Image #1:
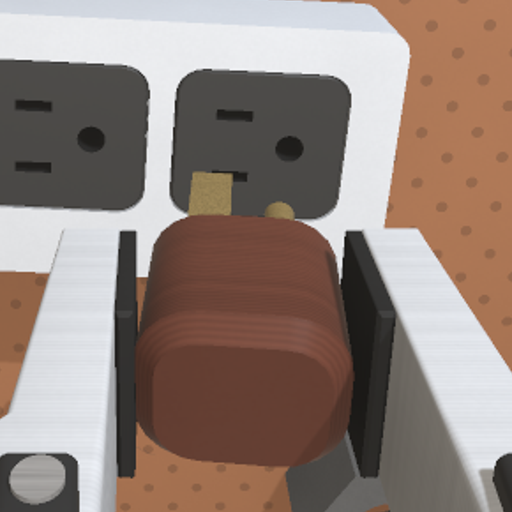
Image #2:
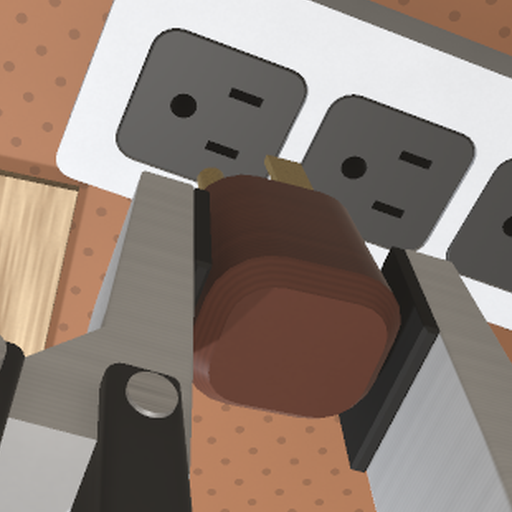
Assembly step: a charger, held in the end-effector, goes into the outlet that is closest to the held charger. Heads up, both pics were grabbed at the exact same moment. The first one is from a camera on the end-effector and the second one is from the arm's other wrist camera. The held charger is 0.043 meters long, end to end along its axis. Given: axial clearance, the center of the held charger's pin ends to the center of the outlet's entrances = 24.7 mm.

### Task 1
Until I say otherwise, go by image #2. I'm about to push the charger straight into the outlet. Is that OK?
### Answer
Not yet. Tilt the charger's rear end 7° to the left, pivoting on its leading end. Roll it 3° clockwise, as seen from its rear end. Move the charger 0.0051 m to the left and 0.0021 m toward the viewer. Then slide it straight in.
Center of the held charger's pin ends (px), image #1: (242, 211)
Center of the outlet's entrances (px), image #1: (258, 147)
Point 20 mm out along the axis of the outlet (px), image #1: (272, 197)
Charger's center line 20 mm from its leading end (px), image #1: (242, 287)
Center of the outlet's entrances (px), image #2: (210, 115)
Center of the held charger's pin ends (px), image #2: (241, 186)
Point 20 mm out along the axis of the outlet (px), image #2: (211, 164)
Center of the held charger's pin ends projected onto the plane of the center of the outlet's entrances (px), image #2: (236, 123)
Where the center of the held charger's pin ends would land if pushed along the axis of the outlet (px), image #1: (230, 147)
